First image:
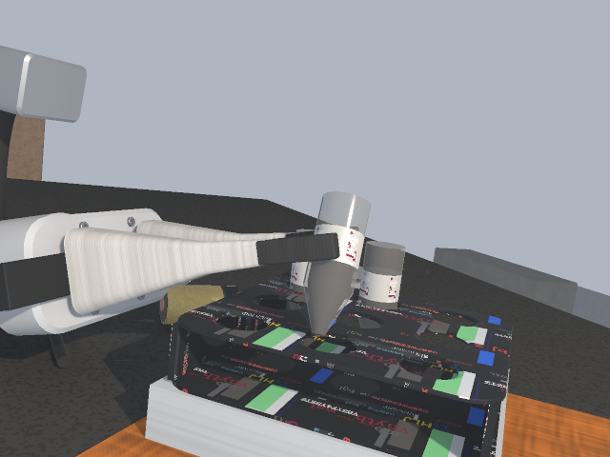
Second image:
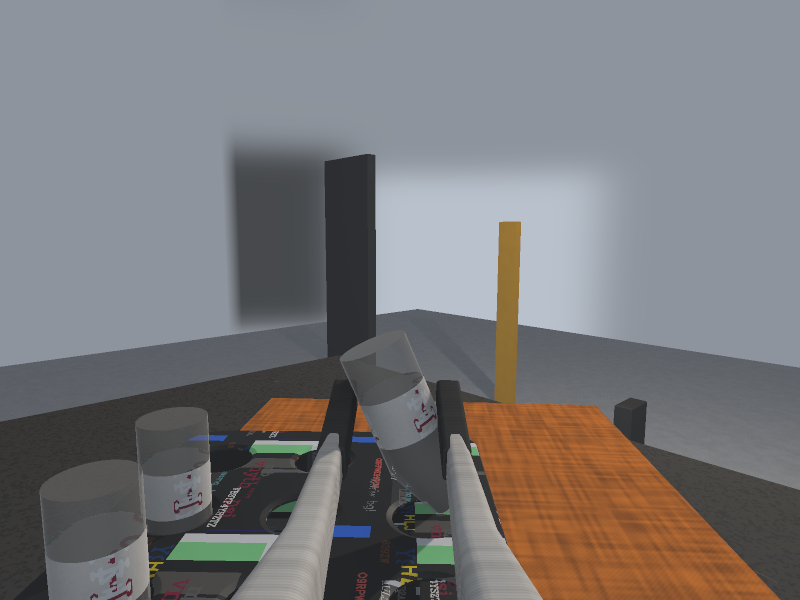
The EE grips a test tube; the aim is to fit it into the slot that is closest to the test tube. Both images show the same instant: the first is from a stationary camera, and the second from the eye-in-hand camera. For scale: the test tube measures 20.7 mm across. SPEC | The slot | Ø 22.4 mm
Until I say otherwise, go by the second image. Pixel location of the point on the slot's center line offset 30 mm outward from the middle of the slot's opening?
(427, 424)
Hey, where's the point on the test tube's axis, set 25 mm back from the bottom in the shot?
(413, 440)
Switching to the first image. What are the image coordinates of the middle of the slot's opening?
(329, 341)
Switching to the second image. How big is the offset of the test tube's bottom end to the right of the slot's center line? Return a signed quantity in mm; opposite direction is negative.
5.2
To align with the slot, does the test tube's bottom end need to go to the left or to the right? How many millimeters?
5.2 mm left
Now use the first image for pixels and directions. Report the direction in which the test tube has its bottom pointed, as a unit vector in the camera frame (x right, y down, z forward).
[-0.22, 0.94, -0.25]
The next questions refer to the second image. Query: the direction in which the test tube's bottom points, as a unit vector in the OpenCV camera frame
[0.38, 0.91, 0.14]
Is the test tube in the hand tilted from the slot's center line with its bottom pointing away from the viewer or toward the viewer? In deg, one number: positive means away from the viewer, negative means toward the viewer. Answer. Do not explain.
3
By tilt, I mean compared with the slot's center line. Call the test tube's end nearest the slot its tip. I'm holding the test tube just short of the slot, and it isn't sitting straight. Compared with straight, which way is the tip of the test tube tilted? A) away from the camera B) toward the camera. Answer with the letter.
A
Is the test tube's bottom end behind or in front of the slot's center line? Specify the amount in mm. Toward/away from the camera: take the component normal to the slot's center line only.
3.5 mm in front
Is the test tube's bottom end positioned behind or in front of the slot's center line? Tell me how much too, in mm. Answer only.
3.5 mm in front
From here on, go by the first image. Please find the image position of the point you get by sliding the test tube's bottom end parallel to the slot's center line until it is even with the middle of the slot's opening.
(317, 343)
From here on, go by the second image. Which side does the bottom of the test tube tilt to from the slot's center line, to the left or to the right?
Right
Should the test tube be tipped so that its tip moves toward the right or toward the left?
Its tip should move toward the left.
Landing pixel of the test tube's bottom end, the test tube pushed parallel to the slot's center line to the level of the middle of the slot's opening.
(443, 522)
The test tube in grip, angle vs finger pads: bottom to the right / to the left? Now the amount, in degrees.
23° right
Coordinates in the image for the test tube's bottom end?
(443, 510)
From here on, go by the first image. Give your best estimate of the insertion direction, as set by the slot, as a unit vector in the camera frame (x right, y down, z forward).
[-0.12, 0.98, 0.13]
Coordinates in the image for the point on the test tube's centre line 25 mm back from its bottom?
(331, 273)
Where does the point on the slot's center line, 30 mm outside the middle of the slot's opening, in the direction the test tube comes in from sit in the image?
(339, 269)
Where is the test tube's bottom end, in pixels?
(318, 333)
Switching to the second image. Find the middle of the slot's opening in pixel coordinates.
(427, 515)
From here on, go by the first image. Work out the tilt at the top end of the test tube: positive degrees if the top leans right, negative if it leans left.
+5°
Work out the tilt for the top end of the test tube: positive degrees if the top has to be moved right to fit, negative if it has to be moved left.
-5°
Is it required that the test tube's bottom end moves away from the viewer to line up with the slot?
Yes
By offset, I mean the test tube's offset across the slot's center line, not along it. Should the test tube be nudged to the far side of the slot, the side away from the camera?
Yes
